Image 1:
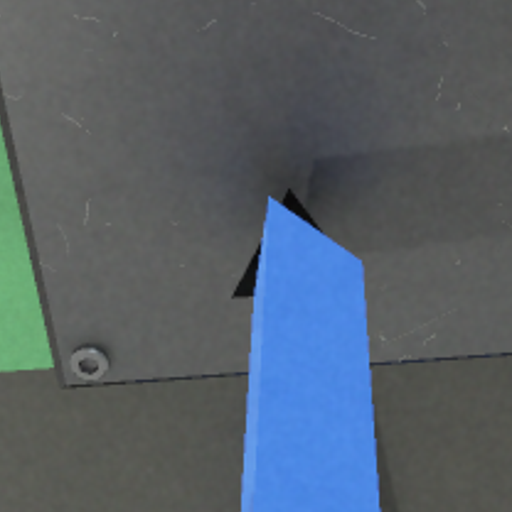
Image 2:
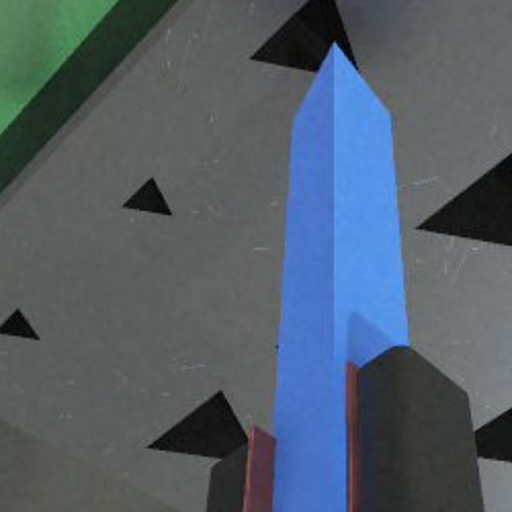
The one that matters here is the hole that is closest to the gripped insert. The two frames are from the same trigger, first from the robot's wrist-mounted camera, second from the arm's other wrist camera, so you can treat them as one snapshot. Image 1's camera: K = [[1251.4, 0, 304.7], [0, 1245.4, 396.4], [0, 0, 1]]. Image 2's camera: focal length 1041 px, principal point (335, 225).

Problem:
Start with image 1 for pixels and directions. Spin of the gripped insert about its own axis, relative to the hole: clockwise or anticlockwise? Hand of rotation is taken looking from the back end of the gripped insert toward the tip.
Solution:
anticlockwise

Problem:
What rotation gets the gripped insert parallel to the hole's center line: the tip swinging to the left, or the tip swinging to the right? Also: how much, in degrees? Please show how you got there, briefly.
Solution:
Tip at (295, 252)
30 mm back along its center line: (293, 398)
If it were straight, that would be at (302, 391)
The difference has a component of 9.9 px to the left
At about 9.61 px/mm, that's 9.9 / 9.61 = 1.0 mm
Its back end leans asin(1.0 / 30) = 2° that way, so its tip points to the right
Final answer: left, 2°

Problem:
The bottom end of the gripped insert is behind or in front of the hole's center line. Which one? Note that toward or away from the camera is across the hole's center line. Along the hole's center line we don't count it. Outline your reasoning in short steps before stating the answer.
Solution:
Image 1: tip at (295, 252), hole at (295, 259)
Image 2: tip at (339, 93), hole at (313, 41)
Let g be the gap along the axis, d the offset away from image 1's camera, and s the offset to the right in image 1
s ≈ 0.0 mm
In image 1 it looks -0.8 mm out along the axis: 0.48 g + 0.88 d = -0.8
In image 2 it looks 7.3 mm out along the axis: 0.49 g - 0.58 d + 0.65 s = 7.3
Solving: g = 8.4 mm, d = -5.5 mm
Final answer: in front

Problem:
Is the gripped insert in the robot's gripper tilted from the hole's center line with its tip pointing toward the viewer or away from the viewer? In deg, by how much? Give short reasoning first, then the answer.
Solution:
If it were straight, the gripped insert would be seen about 29° from end-on
It's seen about 30° from end-on
Its back end leans 30 - 29 = 1° away from the viewer, so its tip points toward the viewer
Final answer: toward, 1°
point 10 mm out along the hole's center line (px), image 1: (297, 298)
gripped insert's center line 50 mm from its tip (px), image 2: (340, 322)
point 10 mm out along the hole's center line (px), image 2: (311, 76)
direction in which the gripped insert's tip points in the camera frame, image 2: [0.00, -0.60, 0.80]
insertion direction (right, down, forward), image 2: [0.00, -0.64, 0.77]
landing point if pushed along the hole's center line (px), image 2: (339, 64)
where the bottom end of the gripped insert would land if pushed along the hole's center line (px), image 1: (293, 222)

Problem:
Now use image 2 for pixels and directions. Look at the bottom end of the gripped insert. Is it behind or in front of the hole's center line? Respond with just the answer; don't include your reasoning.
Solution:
behind

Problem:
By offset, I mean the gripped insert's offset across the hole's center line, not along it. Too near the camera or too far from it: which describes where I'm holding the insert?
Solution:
Too far from it.

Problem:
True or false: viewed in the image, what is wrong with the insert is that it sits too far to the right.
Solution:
True

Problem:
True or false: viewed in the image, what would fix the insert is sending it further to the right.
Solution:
False
